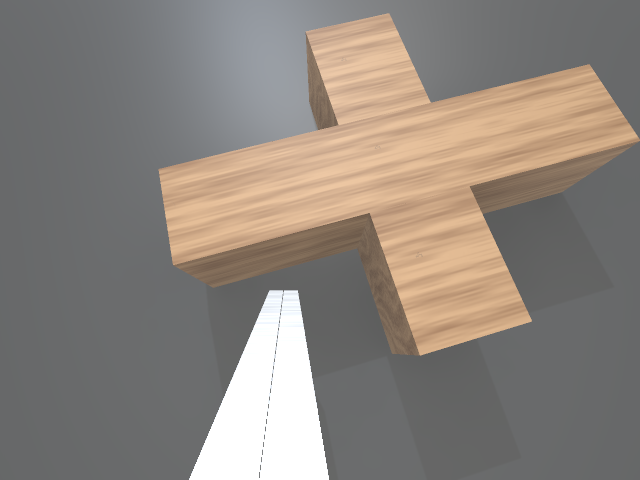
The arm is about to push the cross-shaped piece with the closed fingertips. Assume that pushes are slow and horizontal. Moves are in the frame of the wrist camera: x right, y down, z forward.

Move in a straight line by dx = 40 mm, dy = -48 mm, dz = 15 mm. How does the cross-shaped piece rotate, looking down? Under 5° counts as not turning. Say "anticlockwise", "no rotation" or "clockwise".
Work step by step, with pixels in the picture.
The push goes from [285, 305] to [414, 149].
In the picture, it goes mostly up.
The center of mass is at [390, 182]. Projected to the push's height, it's at [394, 172].
The push's line passes through the center of mass.
Pushing up, through the center of mass, slides it with almost no turn.
Answer: no rotation
